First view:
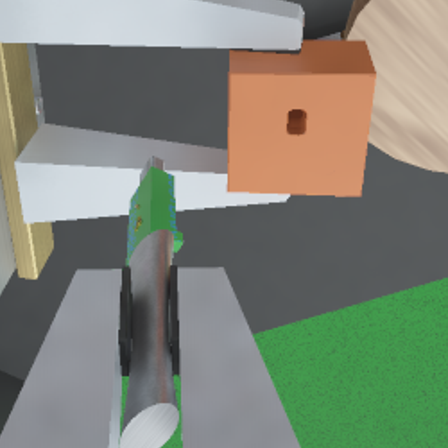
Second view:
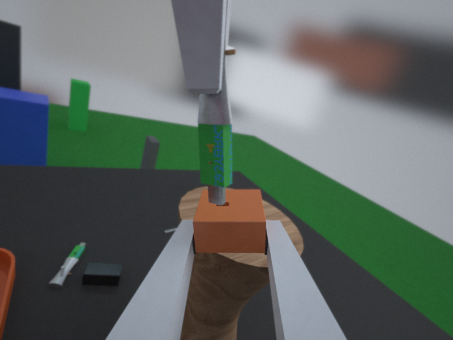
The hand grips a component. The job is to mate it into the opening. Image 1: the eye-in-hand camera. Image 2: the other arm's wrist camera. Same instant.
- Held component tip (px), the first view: [152, 167]
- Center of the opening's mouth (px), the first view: [296, 122]
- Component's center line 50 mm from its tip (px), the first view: [149, 375]
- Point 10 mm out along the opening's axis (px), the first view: [299, 148]
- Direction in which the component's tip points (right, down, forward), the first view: [0.04, -0.52, 0.85]
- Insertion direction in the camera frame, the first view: [0.13, -0.51, 0.85]
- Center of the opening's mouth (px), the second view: [222, 204]
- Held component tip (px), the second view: [217, 202]
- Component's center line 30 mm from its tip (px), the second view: [214, 106]
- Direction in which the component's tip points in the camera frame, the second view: [0.02, 0.96, 0.29]
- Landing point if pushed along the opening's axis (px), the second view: [219, 245]
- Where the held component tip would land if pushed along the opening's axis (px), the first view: [160, 122]
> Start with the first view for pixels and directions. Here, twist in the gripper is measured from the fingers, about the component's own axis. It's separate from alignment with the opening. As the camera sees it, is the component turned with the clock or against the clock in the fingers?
with
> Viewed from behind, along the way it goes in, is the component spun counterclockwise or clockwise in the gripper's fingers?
clockwise
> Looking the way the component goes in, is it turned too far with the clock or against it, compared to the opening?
With it
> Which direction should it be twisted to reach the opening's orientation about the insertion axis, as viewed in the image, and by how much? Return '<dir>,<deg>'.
counterclockwise,30
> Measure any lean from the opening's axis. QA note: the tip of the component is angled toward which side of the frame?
Left
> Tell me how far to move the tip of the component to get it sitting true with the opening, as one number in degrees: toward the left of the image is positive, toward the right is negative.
-5°
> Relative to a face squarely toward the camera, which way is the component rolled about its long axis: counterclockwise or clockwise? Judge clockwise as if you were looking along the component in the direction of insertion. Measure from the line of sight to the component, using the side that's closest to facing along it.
Clockwise
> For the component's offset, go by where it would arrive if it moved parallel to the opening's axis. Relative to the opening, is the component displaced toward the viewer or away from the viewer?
Away from the viewer
